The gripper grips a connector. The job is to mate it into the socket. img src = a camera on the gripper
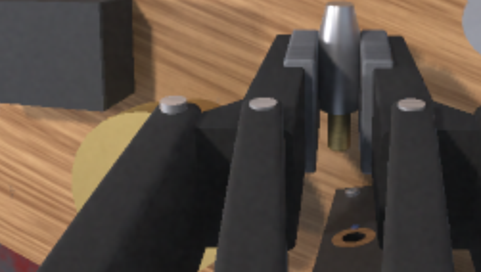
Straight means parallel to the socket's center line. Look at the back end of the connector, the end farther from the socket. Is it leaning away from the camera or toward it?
Toward it
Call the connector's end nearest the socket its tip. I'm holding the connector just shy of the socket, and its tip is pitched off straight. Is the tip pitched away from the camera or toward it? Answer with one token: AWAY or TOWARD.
AWAY
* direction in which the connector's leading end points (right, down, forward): [-0.02, 0.97, 0.23]
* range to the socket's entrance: 17.5 cm
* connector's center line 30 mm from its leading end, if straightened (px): (319, 27)
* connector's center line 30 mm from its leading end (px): (339, 29)
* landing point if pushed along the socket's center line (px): (352, 233)
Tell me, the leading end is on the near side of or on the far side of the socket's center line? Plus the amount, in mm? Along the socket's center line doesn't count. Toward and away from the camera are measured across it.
far side, 2.5 mm
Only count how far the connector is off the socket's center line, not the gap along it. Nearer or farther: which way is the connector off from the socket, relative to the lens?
Farther
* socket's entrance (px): (353, 237)
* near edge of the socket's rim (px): (354, 242)
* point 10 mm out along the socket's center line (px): (347, 201)
